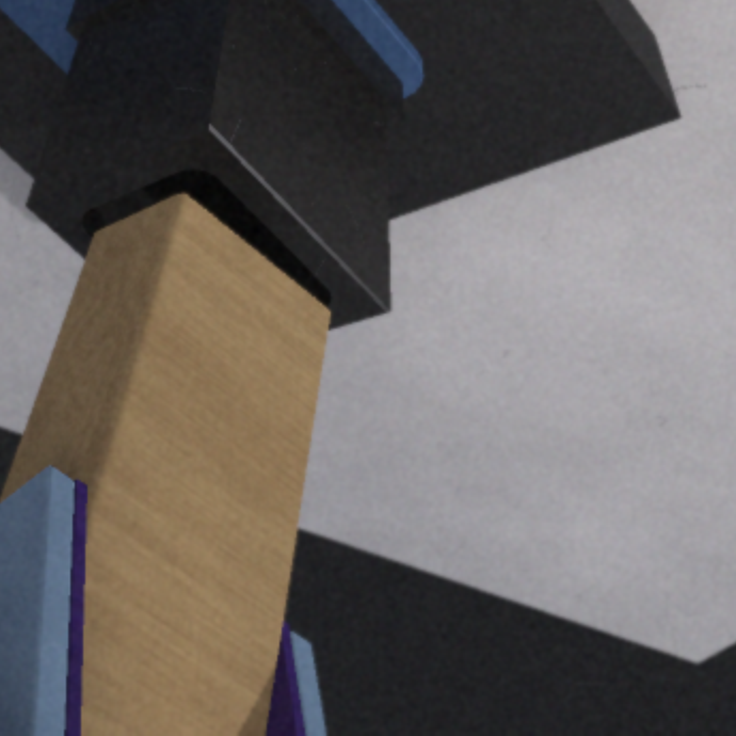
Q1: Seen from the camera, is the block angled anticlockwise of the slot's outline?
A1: Yes
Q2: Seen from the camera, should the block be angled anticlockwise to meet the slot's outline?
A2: No
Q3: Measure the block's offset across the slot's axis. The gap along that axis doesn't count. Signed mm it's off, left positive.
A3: -0.9 mm
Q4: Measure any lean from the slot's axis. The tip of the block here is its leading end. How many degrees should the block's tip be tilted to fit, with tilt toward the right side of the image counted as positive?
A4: -5.4°
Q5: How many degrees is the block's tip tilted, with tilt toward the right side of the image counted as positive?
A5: 5.4°
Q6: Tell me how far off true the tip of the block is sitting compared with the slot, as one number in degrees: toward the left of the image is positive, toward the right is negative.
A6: -5.4°
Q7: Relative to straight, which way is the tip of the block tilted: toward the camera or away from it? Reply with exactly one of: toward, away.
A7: toward
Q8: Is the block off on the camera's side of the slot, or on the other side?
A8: the camera's side
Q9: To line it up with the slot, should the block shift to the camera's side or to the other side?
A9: the other side
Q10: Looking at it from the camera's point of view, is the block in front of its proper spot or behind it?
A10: front
